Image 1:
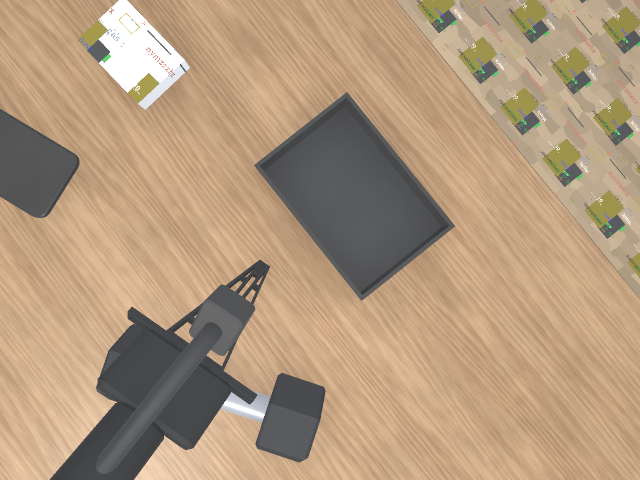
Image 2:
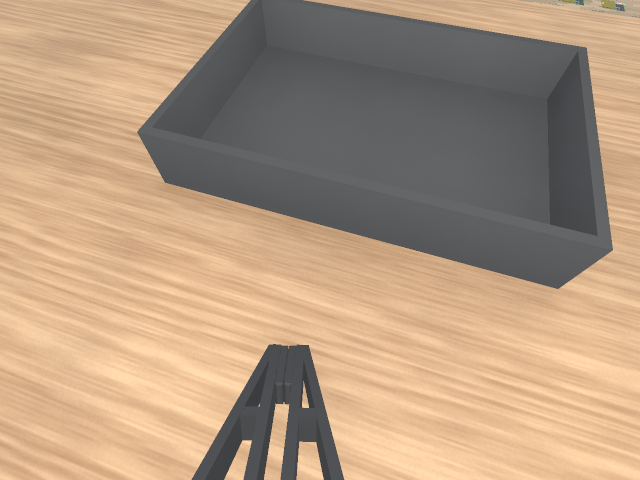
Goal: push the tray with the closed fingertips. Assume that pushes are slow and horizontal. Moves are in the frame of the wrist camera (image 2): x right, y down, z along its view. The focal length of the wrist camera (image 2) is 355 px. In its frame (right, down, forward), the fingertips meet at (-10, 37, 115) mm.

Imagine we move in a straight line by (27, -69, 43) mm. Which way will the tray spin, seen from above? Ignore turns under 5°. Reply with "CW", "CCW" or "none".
none

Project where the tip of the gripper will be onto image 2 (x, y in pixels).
(358, 167)
